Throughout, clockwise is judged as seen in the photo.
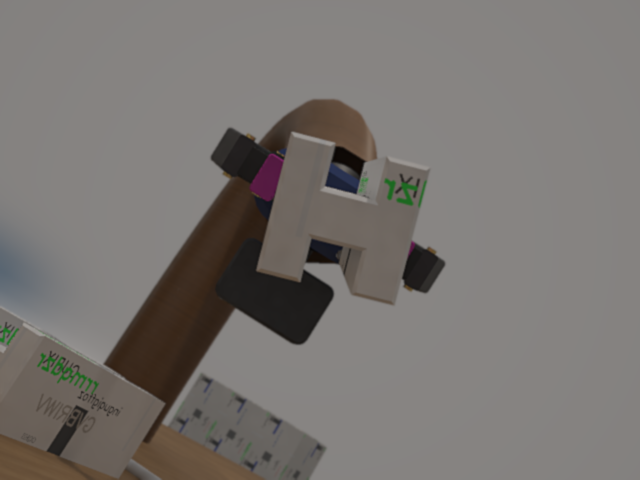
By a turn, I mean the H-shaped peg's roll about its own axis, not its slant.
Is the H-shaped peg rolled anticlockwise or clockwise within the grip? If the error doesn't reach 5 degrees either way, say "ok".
Anticlockwise
